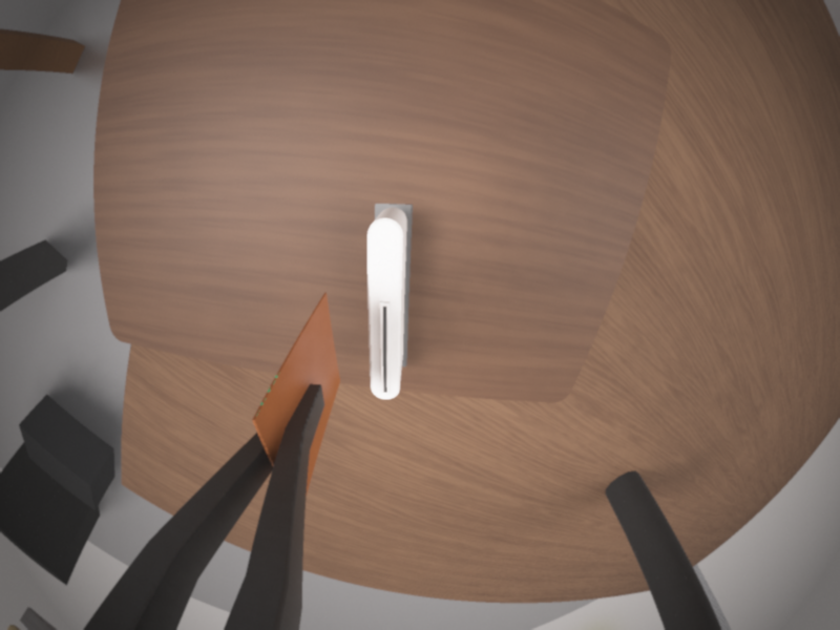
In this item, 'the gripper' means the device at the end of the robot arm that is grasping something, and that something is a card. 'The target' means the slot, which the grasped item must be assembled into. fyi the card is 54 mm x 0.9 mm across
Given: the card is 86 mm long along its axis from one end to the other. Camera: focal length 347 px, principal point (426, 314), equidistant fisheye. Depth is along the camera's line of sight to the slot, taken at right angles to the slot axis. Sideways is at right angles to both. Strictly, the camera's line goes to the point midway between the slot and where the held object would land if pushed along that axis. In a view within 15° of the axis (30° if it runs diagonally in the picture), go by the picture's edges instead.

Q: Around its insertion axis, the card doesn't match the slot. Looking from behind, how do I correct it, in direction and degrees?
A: Clockwise by 3°
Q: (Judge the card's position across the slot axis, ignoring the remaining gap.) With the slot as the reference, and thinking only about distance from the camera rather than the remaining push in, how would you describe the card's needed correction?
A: Further from the camera
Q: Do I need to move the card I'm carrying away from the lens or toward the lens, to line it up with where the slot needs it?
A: I need to move it away from the lens.
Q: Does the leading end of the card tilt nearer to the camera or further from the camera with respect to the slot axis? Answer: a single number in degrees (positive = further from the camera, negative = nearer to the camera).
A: -2
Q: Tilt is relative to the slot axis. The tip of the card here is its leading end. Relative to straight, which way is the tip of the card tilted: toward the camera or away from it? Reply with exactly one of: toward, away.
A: toward
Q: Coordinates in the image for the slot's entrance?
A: (384, 352)
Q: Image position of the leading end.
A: (332, 340)
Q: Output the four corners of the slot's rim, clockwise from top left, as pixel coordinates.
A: (382, 306), (386, 306), (387, 392), (383, 392)
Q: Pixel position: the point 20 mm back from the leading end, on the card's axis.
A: (323, 362)
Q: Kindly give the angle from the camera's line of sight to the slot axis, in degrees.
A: 32
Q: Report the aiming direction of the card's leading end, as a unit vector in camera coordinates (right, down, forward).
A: [0.00, -0.47, 0.88]
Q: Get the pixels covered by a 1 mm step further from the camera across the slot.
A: 1.6
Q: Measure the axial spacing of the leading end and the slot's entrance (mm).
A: 7.4
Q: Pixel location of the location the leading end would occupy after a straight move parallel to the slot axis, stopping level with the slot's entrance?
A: (335, 333)
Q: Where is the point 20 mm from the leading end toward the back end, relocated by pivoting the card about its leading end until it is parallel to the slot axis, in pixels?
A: (323, 361)
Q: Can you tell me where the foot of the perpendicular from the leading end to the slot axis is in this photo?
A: (383, 360)
